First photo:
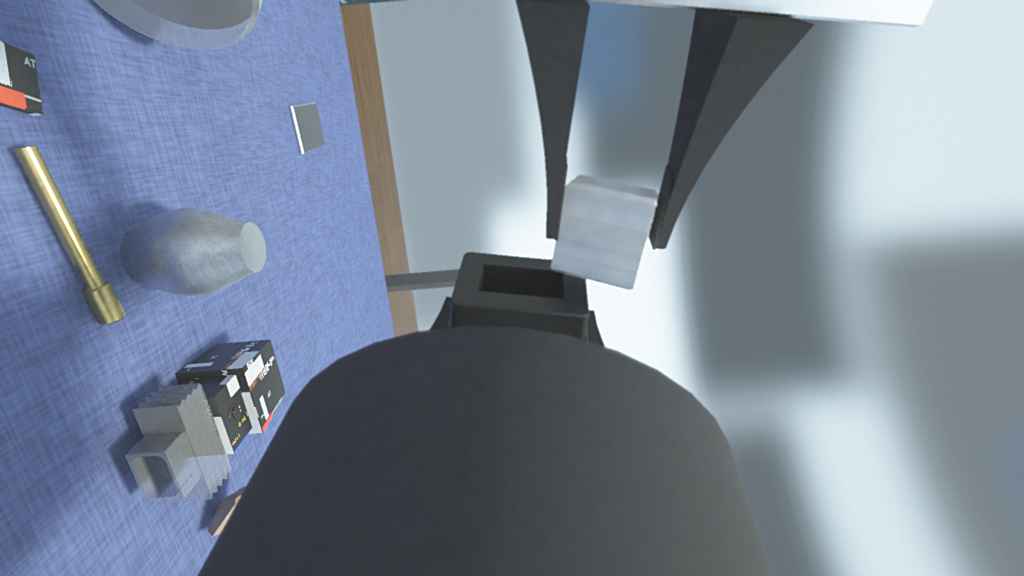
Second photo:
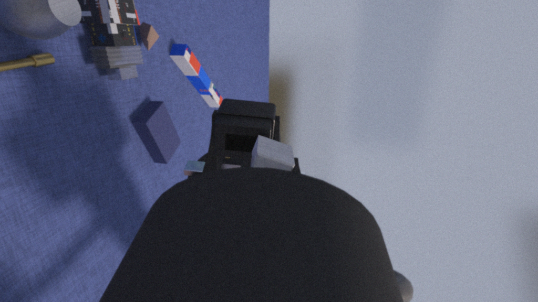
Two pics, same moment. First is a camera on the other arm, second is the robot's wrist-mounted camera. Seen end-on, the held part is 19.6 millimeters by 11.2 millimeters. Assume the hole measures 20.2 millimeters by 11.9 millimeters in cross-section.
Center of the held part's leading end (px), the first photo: (594, 273)
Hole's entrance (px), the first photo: (522, 280)
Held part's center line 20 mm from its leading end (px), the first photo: (613, 192)
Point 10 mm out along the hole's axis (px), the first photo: (525, 245)
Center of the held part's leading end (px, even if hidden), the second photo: (271, 148)
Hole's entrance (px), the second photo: (242, 143)
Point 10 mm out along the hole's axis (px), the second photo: (239, 154)
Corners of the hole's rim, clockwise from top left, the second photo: (224, 133), (260, 136), (259, 153), (224, 149)
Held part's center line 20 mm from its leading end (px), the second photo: (272, 167)
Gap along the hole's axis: 3.3 mm
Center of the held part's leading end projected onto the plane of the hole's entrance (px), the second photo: (272, 144)
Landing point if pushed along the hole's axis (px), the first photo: (592, 284)
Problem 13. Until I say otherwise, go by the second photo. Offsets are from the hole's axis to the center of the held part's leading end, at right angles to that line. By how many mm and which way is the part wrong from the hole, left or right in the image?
17.0 mm right
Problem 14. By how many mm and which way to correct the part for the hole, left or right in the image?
17.0 mm left
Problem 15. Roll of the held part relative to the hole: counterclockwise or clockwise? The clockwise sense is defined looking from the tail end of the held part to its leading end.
Clockwise
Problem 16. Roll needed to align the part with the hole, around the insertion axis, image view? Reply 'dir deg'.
ccw 16.3
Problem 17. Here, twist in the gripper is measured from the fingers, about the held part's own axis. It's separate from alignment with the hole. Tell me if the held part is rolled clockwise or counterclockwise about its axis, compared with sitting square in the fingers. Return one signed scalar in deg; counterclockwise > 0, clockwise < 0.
-16.0
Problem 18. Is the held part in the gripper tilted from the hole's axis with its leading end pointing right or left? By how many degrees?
Left, 2.4 degrees
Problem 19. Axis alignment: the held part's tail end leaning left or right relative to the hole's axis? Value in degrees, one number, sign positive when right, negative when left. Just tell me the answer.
2.4
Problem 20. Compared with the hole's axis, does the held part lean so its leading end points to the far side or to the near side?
Far side
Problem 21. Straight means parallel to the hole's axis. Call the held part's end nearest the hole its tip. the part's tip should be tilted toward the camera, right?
yes
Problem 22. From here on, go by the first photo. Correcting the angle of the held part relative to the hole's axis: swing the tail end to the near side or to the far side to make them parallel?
Near side
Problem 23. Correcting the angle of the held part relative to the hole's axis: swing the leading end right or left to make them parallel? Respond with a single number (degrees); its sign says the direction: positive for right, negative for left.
2.5
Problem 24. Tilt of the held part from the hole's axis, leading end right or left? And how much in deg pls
Left, 2.5 degrees
